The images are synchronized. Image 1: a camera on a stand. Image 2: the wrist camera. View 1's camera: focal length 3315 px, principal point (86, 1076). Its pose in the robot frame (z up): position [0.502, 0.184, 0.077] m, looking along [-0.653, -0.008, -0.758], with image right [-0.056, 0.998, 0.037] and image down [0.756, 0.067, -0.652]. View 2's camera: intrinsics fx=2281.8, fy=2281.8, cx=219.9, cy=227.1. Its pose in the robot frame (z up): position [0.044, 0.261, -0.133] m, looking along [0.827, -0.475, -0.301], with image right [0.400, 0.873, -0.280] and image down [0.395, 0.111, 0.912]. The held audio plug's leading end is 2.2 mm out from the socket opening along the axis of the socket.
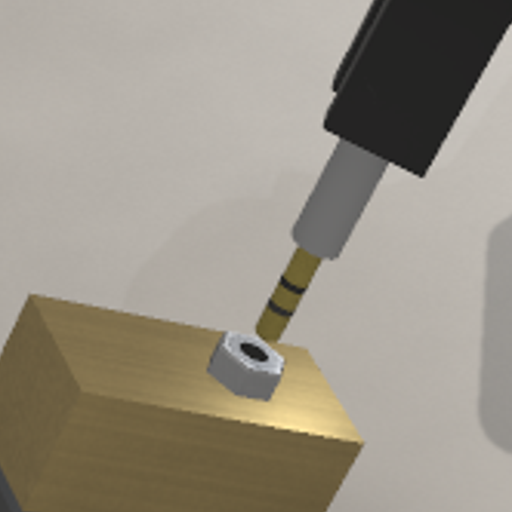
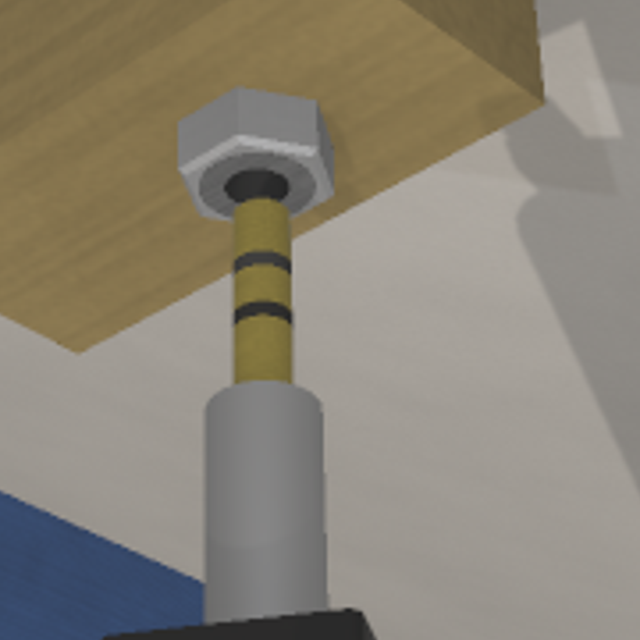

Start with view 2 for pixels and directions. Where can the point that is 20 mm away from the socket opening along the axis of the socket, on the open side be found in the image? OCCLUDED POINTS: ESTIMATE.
(260, 476)
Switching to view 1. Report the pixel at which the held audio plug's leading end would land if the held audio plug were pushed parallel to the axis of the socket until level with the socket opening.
(257, 351)
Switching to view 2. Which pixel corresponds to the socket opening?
(257, 187)
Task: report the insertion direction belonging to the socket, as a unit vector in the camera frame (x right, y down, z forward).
[0.00, -0.82, 0.57]
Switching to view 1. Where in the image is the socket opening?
(253, 352)
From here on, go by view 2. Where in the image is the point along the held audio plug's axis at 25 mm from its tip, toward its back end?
(266, 587)
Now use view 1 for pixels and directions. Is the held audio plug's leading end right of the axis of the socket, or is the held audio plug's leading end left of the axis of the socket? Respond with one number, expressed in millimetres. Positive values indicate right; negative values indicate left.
0
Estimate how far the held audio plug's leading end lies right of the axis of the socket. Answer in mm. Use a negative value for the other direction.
0
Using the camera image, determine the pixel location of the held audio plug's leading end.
(265, 336)
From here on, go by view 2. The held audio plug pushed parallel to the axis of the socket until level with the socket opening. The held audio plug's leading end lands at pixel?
(260, 178)
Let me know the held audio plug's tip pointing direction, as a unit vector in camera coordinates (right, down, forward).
[0.00, -0.82, 0.57]
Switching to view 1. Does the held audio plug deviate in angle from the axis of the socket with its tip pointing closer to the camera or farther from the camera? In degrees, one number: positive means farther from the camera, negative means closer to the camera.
0
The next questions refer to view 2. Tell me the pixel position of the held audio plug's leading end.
(261, 209)
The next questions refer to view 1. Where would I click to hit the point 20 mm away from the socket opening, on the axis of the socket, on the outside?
(324, 219)
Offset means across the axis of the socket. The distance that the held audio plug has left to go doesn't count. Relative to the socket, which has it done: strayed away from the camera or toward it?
away
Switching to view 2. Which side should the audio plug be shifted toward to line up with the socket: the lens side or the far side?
the far side
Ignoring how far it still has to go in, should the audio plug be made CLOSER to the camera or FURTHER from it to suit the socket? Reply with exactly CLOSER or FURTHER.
FURTHER
